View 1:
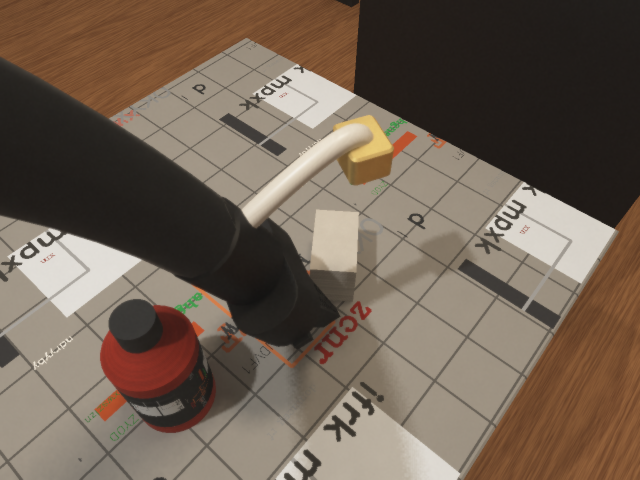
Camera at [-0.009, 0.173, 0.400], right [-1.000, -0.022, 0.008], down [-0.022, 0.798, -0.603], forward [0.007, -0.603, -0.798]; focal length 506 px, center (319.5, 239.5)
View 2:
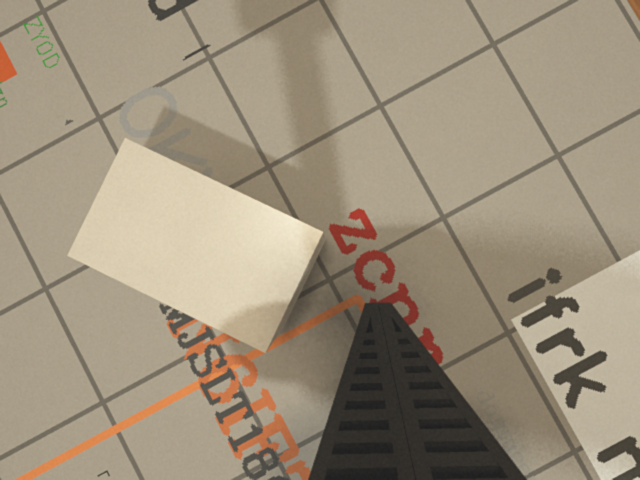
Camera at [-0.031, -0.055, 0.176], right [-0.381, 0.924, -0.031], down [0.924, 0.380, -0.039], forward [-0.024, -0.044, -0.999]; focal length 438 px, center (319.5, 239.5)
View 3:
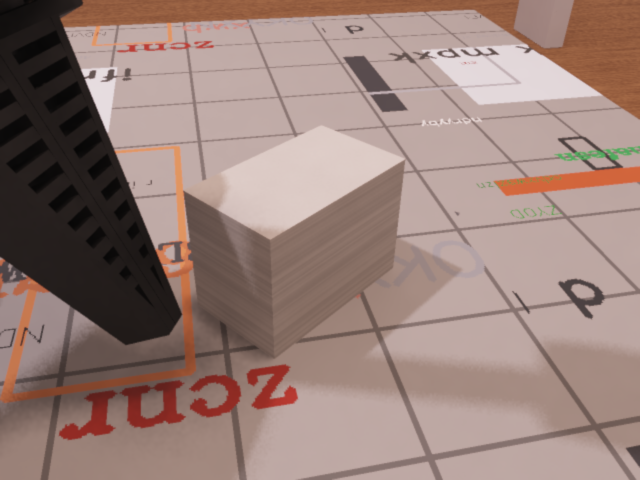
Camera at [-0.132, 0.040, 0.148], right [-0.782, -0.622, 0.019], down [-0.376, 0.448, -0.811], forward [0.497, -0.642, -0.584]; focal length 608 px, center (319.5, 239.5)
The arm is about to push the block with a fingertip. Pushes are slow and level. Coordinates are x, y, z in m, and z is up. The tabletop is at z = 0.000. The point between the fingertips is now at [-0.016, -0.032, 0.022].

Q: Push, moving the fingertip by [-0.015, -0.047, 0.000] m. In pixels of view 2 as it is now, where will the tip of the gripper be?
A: [269, 231]

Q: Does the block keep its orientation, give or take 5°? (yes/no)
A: no

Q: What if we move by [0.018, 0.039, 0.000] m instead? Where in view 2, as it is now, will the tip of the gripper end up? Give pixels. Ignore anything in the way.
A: [462, 415]

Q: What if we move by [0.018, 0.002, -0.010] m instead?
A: [360, 366]

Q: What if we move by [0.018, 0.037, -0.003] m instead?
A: [455, 411]

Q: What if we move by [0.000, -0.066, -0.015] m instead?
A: [217, 251]

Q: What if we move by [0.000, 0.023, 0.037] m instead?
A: [473, 378]
